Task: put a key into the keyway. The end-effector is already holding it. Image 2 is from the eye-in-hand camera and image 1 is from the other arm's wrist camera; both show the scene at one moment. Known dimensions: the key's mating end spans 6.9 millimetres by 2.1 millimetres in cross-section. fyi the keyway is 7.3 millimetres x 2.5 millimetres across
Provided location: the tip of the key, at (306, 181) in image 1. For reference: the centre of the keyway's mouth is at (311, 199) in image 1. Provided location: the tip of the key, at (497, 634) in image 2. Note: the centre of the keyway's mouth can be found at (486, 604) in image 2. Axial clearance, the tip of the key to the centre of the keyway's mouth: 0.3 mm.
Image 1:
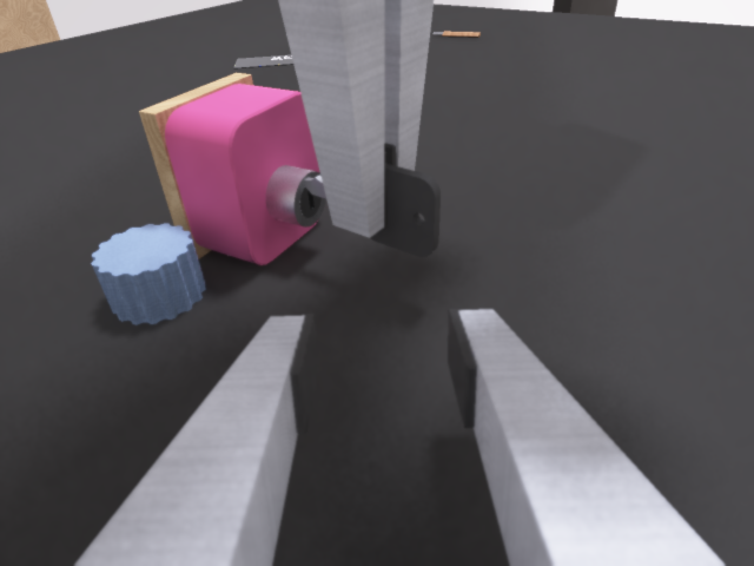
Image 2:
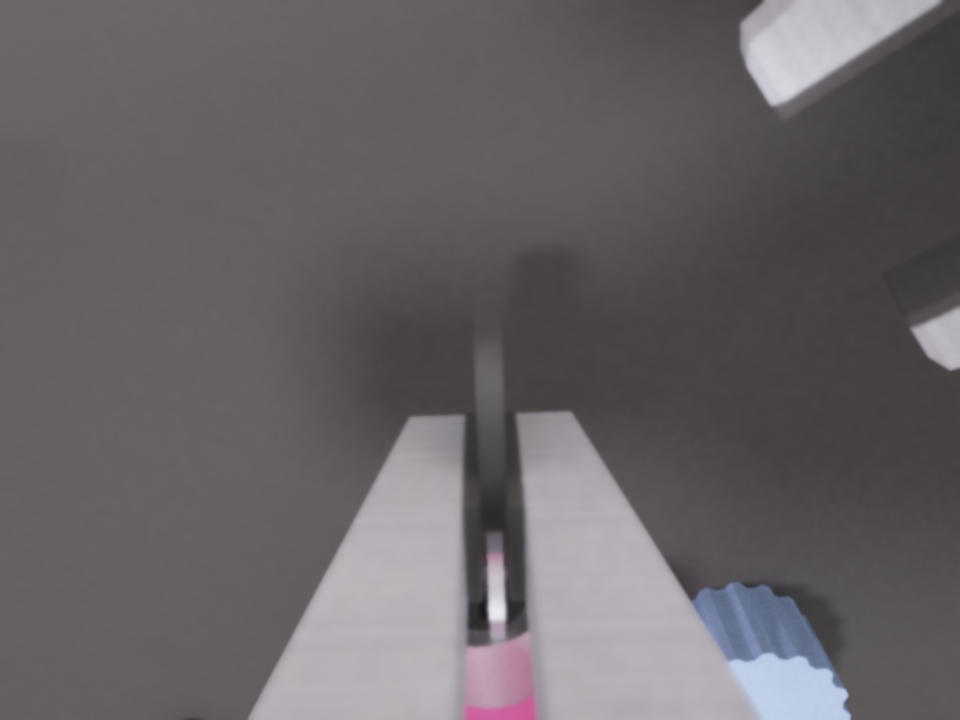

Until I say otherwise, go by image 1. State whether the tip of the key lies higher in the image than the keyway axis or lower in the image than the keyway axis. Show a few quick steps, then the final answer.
Leading end at (306, 181), keyway at (311, 199)
Gap along the axis ≈ 0.3 mm
Pushed straight in, it lands at (305, 181)
Its miss has a component of 16.6 px up in the image
Scale that way ≈ 2.98 px/mm
Offset = 16.6 / 2.98 = 5.6 mm
Answer: higher

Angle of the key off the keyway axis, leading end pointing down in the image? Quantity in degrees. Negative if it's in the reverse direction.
-4

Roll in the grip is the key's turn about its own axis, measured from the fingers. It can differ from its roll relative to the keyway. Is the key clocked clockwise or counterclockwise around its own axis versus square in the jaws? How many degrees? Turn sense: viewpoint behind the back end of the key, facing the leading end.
0°

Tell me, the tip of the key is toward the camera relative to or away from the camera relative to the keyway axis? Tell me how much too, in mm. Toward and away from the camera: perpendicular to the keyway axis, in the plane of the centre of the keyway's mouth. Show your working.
Image 1: leading end at (306, 181), keyway at (311, 199)
Image 2: leading end at (497, 634), keyway at (486, 604)
Let g be the gap along the axis, d the offset away from image 1's camera, and s the offset downward in image 1
s ≈ -5.6 mm
In image 1 it looks -2.8 mm out along the axis: 0.84 g + 0.55 d + 0.01 s = -2.8
In image 2 it looks 0.9 mm across the axis (right is positive): -0.79 d + 0.61 s = 0.9
Solving: g = 0.3 mm, d = -5.5 mm
Answer: toward, 5.5 mm

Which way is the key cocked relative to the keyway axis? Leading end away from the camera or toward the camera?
away
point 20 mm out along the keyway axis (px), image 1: (361, 211)
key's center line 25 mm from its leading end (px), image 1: (366, 200)
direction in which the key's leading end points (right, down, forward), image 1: [-0.82, -0.32, 0.48]
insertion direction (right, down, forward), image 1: [-0.87, -0.26, 0.41]
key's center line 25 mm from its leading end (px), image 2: (492, 488)
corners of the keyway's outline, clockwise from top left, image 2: (478, 590), (494, 588), (495, 618), (478, 620)
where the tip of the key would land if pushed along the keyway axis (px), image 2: (498, 635)

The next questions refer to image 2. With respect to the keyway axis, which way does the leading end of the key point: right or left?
left

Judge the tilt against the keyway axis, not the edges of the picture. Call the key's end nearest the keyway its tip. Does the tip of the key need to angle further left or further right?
Further right

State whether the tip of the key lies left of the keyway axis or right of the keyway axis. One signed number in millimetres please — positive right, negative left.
0.9

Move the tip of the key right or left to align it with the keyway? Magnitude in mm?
left, 0.9 mm
